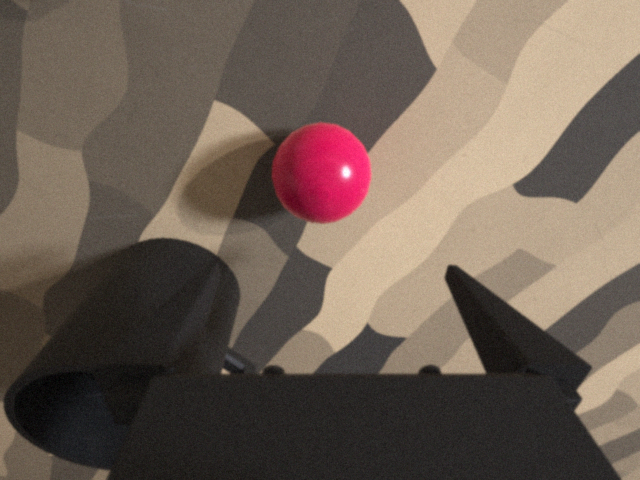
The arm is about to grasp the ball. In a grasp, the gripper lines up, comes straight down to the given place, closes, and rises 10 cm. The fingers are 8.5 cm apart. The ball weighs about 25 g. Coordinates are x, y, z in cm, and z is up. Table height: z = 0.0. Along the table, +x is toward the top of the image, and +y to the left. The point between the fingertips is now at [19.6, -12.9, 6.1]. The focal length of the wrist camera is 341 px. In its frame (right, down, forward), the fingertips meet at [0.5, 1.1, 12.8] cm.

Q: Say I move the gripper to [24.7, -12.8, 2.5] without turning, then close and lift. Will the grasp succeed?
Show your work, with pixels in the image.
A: Open fingertips: [216, 105] and [438, 111]
Their height above the table: 2.5 cm
Way in: clear.
Between the pads: nothing. They close 0.4 cm to the side of it.
Answer: No.

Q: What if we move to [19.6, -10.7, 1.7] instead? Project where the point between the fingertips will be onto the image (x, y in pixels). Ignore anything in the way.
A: [283, 215]

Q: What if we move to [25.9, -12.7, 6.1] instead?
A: [330, 87]

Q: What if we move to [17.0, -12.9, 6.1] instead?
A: [332, 320]

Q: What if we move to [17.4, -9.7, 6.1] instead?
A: [255, 314]
